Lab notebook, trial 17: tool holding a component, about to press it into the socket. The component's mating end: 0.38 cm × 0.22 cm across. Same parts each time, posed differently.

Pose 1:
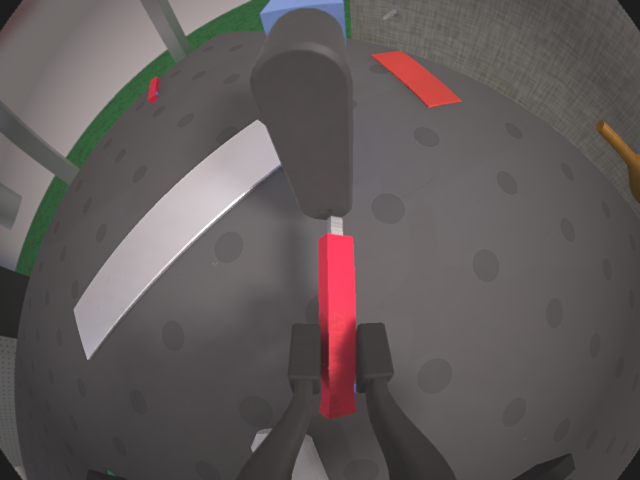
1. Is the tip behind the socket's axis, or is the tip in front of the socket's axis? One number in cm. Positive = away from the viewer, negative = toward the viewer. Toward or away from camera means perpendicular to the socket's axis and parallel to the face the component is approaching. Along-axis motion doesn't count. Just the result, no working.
0.06
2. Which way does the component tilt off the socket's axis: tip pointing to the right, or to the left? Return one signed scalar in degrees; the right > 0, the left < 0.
-1
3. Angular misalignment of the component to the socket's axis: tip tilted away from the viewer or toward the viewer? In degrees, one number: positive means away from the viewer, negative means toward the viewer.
-2

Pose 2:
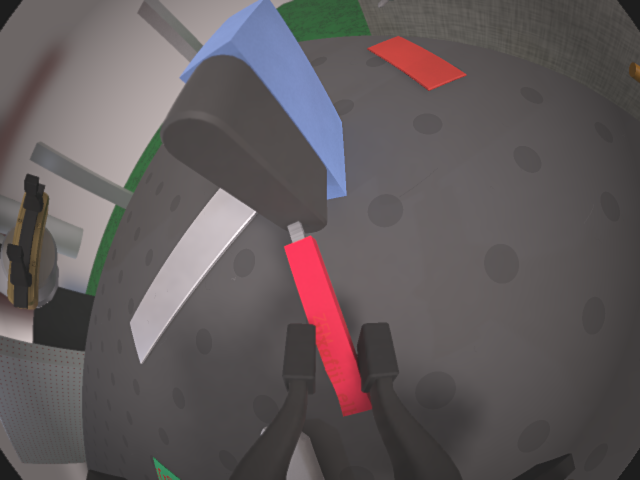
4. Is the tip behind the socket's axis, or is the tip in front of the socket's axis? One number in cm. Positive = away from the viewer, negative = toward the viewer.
-0.32
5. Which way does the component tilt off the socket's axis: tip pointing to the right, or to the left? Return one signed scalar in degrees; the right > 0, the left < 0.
-19

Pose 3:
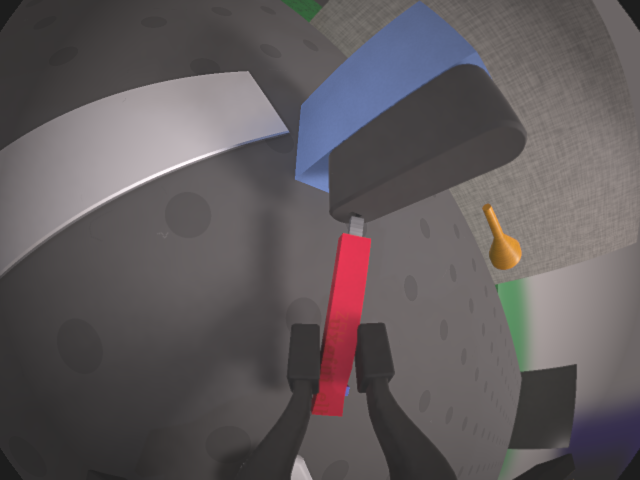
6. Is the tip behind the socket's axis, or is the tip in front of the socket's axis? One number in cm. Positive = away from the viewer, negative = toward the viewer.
0.14
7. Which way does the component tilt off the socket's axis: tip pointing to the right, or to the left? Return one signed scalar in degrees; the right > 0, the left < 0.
10
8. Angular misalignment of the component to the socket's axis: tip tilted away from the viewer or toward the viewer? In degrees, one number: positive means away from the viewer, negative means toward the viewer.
-2

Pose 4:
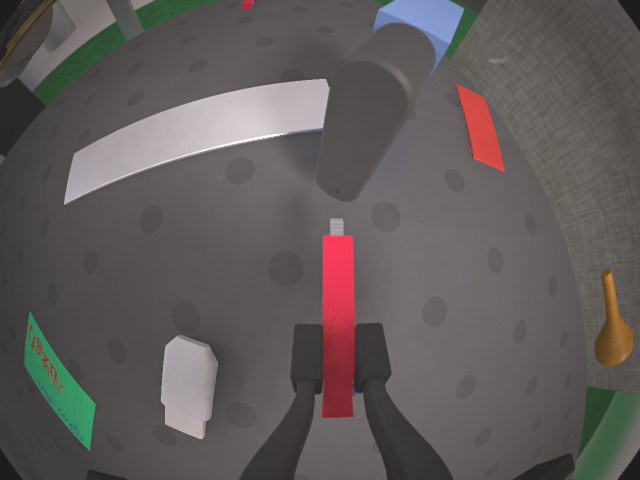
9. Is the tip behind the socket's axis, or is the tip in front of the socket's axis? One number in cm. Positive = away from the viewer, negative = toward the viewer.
-0.33
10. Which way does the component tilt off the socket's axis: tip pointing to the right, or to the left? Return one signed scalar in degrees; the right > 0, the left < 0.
-28
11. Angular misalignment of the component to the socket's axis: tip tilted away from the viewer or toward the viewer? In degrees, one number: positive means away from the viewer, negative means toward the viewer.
10
